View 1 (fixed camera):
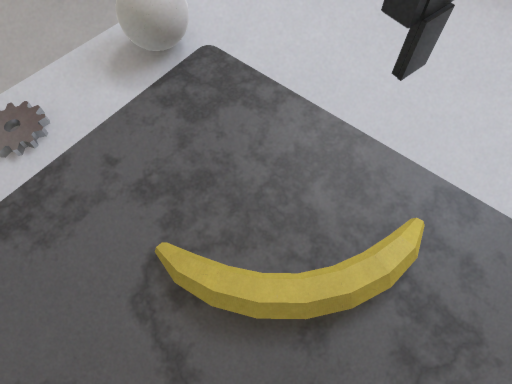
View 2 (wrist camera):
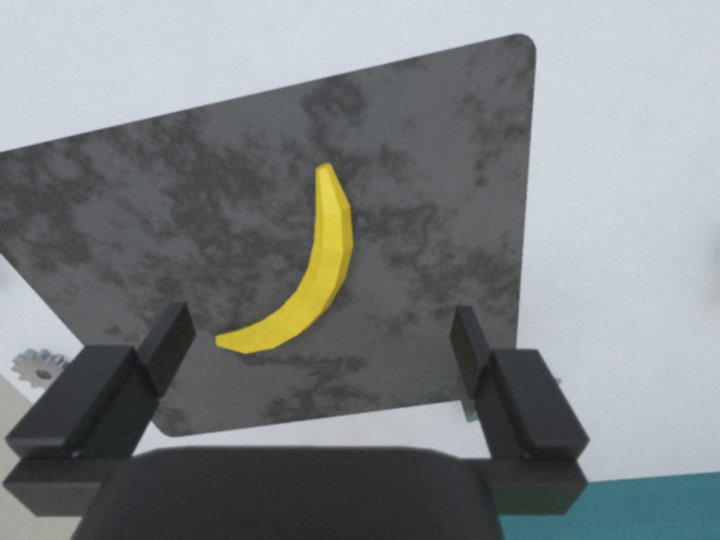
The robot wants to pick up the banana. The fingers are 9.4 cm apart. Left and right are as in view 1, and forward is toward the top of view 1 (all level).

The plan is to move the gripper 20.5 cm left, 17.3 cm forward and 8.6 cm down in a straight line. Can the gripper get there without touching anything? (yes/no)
no
